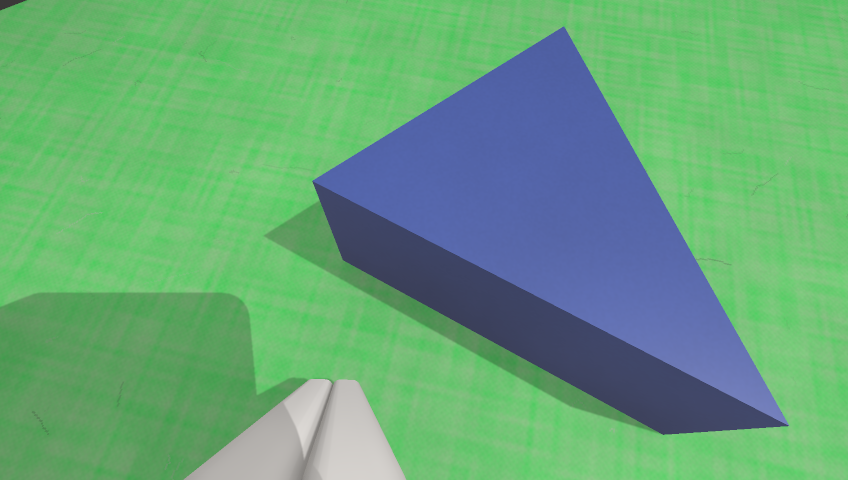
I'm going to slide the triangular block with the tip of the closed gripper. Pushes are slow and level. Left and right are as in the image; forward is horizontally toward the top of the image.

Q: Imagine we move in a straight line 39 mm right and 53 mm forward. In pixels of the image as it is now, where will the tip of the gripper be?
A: (499, 183)

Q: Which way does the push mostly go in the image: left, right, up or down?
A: up

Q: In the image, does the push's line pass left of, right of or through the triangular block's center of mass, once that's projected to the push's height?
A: Left of it

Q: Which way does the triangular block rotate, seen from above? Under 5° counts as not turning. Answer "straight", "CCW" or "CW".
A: CW

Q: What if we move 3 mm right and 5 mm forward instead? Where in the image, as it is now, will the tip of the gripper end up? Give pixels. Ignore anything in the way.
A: (348, 374)

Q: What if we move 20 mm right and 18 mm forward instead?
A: (429, 317)
